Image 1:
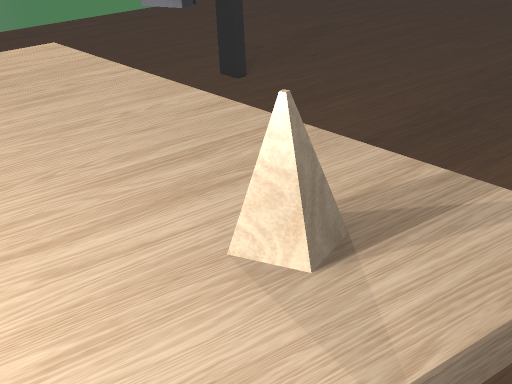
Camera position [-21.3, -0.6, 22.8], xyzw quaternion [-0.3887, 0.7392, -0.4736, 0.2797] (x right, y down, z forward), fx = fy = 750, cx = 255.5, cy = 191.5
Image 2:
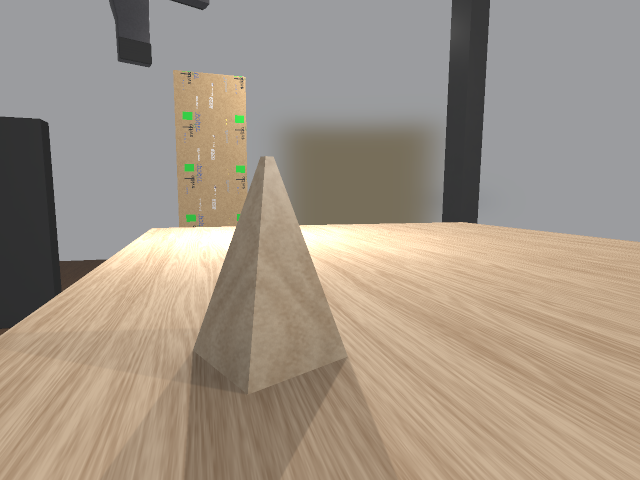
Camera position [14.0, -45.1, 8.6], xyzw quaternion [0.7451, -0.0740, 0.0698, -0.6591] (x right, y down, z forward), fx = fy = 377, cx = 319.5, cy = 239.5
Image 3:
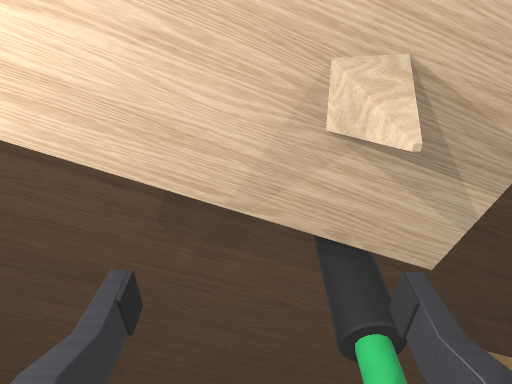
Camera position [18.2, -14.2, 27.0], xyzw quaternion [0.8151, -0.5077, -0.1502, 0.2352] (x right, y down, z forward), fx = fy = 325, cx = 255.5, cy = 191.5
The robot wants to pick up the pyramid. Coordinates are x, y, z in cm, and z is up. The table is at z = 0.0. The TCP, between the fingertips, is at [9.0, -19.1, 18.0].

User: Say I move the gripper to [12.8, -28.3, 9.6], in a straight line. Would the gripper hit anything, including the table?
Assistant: No

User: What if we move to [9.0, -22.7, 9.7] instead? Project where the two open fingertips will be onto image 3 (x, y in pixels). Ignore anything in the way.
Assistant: [232, 204] and [393, 206]
